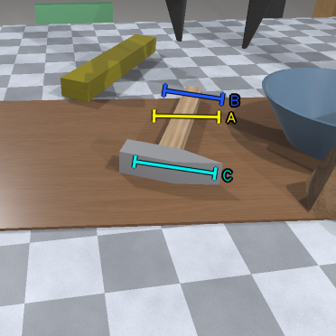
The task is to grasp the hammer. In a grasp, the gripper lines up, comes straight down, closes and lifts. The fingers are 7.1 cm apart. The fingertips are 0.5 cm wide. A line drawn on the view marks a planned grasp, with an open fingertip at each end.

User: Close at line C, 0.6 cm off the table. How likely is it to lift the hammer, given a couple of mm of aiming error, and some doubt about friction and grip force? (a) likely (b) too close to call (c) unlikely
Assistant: c
